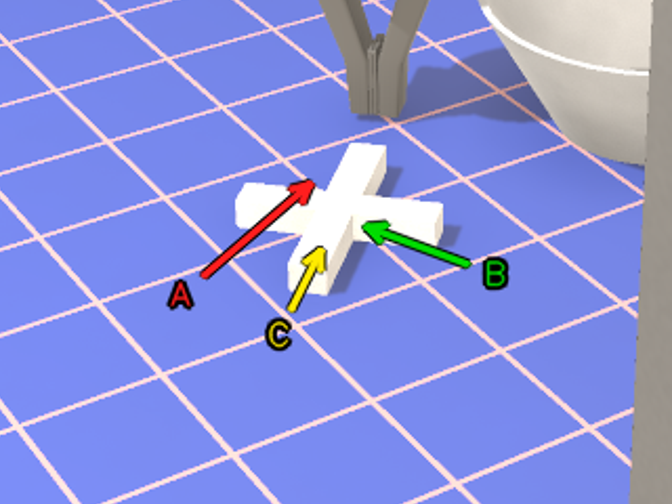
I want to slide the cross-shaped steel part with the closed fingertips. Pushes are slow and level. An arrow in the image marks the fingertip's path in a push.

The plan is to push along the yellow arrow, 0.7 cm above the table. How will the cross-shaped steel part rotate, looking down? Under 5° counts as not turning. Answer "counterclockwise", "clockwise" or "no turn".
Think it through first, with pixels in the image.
The push goes from (291, 308) to (320, 250).
In the image, it goes mostly up.
The center of mass is at (339, 215).
The push's line passes through the center of mass.
Pushing up, through the center of mass, slides it with almost no turn.
Answer: no turn
